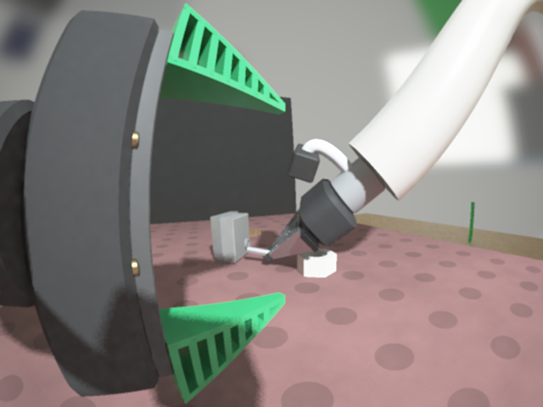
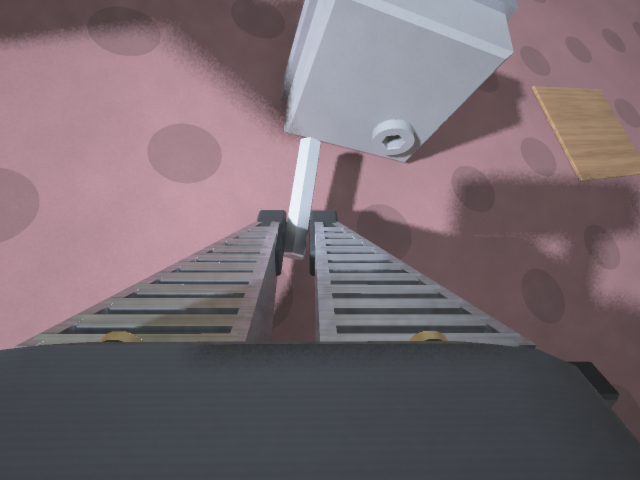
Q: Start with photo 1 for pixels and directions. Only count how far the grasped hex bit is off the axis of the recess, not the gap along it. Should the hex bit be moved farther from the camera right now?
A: Yes
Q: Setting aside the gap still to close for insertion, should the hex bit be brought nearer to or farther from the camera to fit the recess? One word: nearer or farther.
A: farther
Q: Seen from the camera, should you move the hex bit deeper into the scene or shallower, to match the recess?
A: Deeper
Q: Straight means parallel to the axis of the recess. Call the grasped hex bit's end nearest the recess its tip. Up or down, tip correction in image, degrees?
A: Down 7°
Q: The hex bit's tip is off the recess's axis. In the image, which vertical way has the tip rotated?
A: Up
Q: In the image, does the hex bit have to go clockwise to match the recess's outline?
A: Yes.
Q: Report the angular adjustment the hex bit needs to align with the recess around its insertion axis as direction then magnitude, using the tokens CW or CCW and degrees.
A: CW 16
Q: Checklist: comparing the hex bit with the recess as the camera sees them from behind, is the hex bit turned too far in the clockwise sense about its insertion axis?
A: No
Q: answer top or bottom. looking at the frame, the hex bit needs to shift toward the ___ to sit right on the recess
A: top
